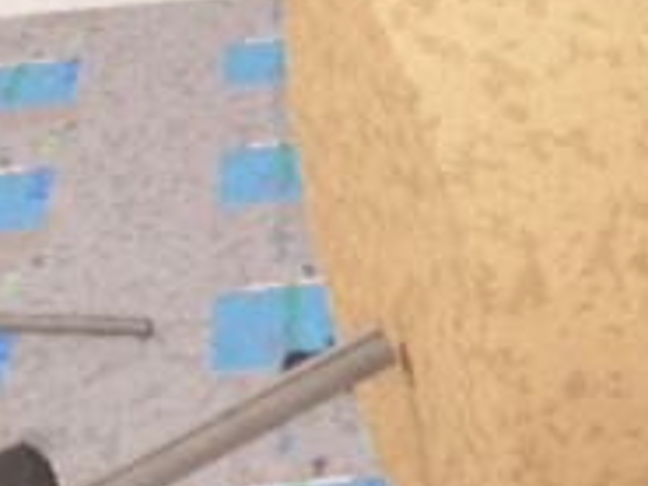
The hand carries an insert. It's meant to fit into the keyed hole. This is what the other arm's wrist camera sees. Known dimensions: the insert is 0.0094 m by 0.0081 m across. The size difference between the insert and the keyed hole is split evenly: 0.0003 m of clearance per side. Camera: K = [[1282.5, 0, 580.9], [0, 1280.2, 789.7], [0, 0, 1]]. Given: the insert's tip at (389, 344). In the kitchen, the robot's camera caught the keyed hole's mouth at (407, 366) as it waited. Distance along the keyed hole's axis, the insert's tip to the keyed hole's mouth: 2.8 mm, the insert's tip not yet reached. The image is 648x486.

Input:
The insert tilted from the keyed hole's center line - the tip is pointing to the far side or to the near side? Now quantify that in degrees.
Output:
10.0 degrees to the near side
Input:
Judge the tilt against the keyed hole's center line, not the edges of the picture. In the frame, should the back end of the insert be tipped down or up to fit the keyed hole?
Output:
up
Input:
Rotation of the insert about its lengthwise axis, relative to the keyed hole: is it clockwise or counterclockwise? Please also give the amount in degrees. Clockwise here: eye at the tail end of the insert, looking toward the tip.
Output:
Hard to tell from this view: probably between 37.0 degrees clockwise and 3.0 degrees clockwise. A closer look or another angle would help.
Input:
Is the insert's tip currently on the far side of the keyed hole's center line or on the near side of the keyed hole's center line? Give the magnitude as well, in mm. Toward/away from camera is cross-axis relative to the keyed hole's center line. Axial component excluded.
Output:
Can't tell exactly from this view: somewhere between 7.0 mm to the near side and 8.0 mm to the far side. I'd look again from closer, or from another side.
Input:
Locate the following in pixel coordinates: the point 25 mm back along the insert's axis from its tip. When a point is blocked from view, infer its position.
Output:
(281, 401)
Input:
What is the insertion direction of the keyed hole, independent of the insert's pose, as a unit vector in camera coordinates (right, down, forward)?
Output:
[0.91, -0.33, 0.25]
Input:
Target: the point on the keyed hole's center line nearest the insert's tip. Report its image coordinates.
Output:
(394, 369)
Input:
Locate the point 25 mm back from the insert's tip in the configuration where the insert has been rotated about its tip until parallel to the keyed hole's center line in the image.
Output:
(270, 374)
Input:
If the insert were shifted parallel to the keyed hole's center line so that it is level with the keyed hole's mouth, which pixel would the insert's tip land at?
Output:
(401, 340)
